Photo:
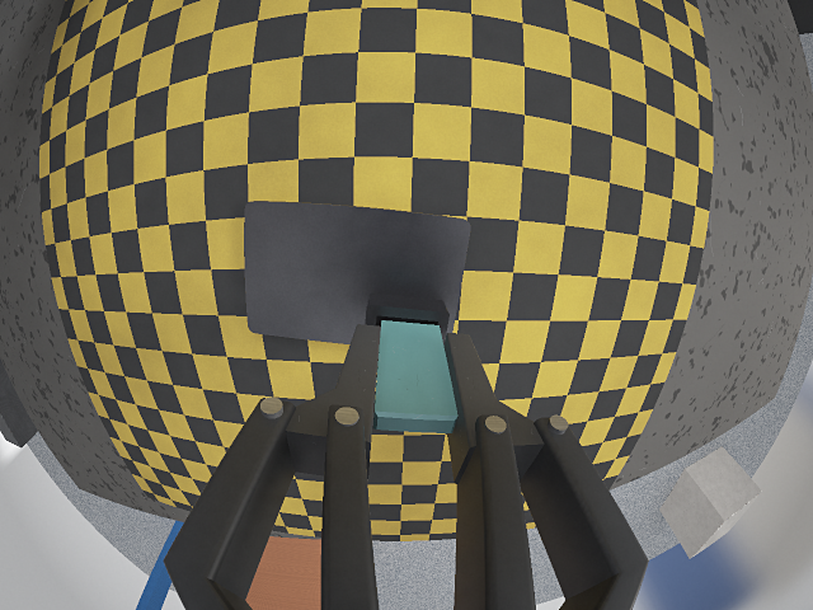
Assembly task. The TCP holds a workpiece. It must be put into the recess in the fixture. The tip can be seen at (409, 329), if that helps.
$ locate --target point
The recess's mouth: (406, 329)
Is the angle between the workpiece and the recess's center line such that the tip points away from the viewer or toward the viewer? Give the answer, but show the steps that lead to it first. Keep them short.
If it were straight, the workpiece would be seen about 25° from end-on
It's seen about 32° from end-on
Its tail end leans 32 - 25 = 7° away from the viewer, so its tip points toward the viewer
So: toward

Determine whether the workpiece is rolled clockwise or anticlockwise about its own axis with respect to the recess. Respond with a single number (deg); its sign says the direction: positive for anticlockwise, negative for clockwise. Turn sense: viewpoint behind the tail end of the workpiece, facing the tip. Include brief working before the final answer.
Across its tip, its midline runs from (383, 327) to (435, 331)
Matched to the recess, that would run from (383, 327) to (435, 331)
So it's rolled about 0°
So: 0
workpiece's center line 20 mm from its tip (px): (411, 366)
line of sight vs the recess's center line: 25 deg
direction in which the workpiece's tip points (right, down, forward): [-0.02, -0.46, 0.89]
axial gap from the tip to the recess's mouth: 0.5 mm
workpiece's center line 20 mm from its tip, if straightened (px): (412, 359)
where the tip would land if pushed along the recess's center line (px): (409, 328)
